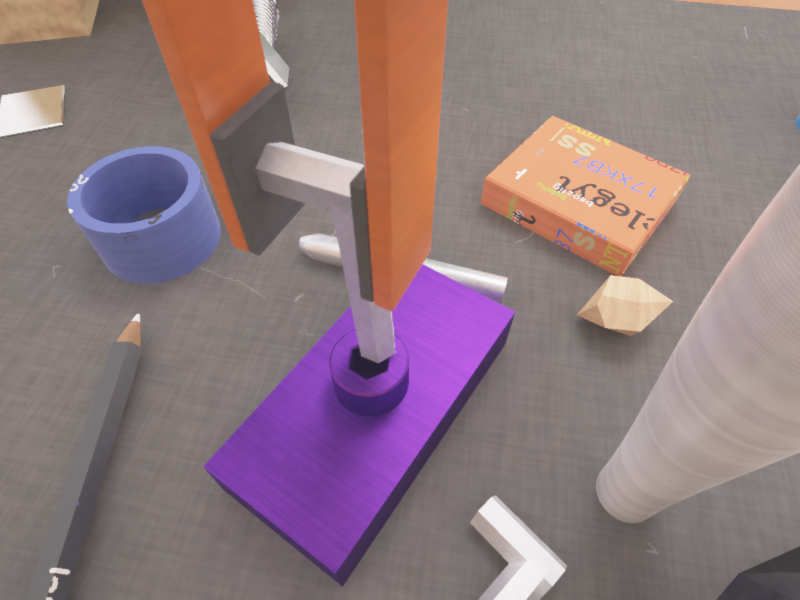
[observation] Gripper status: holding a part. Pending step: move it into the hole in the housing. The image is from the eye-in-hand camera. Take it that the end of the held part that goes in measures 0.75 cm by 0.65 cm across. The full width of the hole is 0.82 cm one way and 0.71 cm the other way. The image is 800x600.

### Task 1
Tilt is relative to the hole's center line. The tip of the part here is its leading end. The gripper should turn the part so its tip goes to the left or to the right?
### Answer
So the tip goes to the left.

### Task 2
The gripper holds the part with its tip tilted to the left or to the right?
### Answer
The tip is tilted to the right.

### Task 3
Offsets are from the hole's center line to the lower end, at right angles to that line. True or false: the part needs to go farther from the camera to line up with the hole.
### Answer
False

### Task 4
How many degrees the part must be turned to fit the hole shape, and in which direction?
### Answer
7.9° clockwise

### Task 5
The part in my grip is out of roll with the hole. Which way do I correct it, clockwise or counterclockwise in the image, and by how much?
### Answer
Clockwise, by 7.9°.

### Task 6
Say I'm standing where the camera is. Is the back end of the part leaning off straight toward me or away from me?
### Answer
Away

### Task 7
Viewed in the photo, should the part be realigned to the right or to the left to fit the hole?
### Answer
Left
